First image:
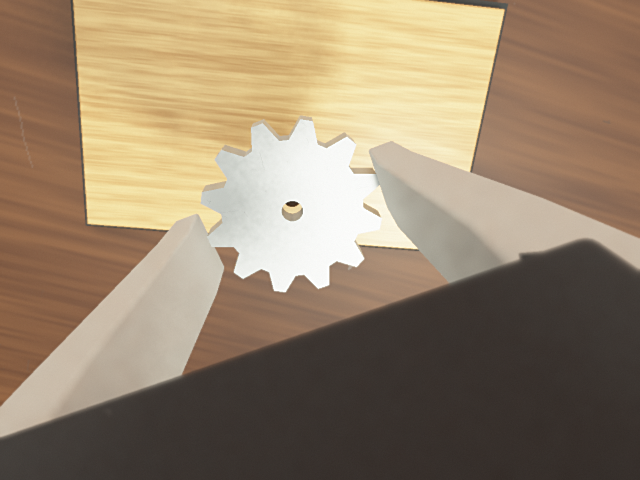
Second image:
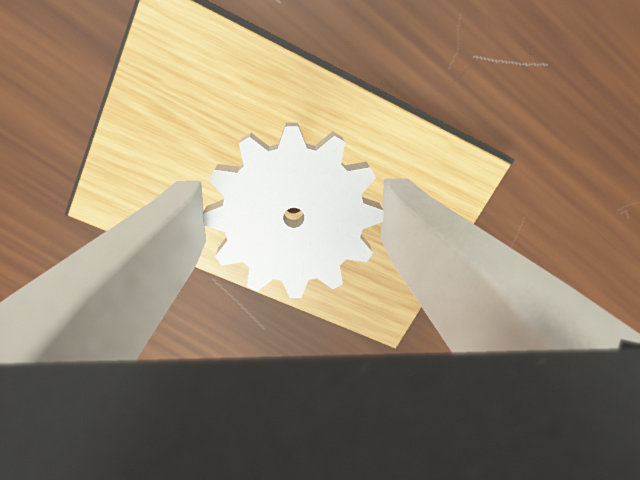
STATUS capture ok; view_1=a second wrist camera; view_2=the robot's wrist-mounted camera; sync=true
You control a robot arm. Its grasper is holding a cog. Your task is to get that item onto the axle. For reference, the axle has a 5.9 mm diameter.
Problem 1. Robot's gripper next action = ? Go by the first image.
It's lined up and straight, so push it straight on.
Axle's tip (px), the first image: x=292, y=199
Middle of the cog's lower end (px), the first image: x=292, y=203
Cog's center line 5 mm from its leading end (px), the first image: x=292, y=208
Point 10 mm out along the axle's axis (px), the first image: x=292, y=209
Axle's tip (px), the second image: x=293, y=205
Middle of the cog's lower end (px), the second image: x=293, y=209
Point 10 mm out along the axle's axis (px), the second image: x=293, y=216
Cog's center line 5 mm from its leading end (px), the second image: x=293, y=215
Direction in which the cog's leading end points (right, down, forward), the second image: [-0.05, -0.37, 0.93]
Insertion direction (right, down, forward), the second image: [-0.04, -0.37, 0.93]
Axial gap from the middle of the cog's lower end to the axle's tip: 4.3 mm
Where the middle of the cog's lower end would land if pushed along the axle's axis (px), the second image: x=293, y=205
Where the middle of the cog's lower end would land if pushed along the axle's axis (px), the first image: x=292, y=199
